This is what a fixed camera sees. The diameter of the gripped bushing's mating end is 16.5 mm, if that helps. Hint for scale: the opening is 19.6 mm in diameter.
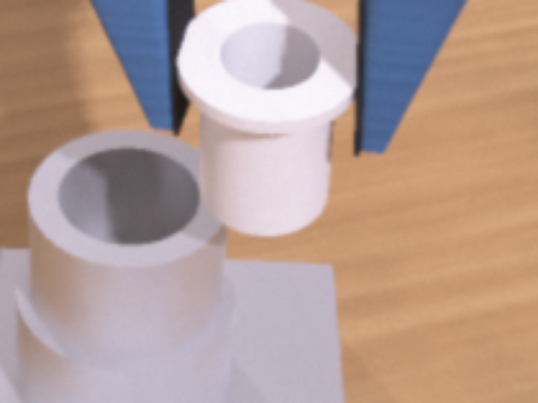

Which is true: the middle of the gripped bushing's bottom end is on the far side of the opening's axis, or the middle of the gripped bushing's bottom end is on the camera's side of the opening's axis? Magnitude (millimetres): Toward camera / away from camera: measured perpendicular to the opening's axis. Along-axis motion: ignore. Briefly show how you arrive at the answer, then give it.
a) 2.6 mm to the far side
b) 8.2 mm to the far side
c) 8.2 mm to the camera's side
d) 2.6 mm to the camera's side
Leading end at (263, 186), opening at (129, 194)
Gap along the axis ≈ 10.4 mm
Pushed straight in, it lands at (258, 245)
Its miss has a component of 42.5 px towards the camera
Scale that way ≈ 5.16 px/mm
Offset = 42.5 / 5.16 = 8.2 mm
Answer: c
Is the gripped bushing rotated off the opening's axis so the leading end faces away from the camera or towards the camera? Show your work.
If it were straight, the gripped bushing would be seen about 48° from end-on
It's seen about 43° from end-on
Its tail end leans 48 - 43 = 5° towards the camera, so its leading end points away from the camera
Answer: away
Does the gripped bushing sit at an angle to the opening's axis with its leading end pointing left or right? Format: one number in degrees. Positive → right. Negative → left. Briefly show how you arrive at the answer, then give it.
Leading end at (263, 186)
20 mm back along its center line: (269, 72)
If it were straight, that would be at (275, 62)
The difference has a component of 6.1 px left
At about 8.26 px/mm, that's 6.1 / 8.26 = 0.7 mm
Its tail end leans asin(0.7 / 20) = 2° that way, so its leading end points right
Answer: 2
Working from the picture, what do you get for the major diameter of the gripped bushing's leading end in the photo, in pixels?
128 px
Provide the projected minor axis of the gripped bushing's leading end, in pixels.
95 px
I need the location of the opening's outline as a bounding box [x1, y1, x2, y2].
[57, 148, 199, 245]
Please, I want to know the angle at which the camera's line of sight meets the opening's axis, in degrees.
48°
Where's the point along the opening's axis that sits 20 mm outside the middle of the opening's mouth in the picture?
(132, 78)
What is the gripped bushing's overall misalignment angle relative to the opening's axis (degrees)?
6°
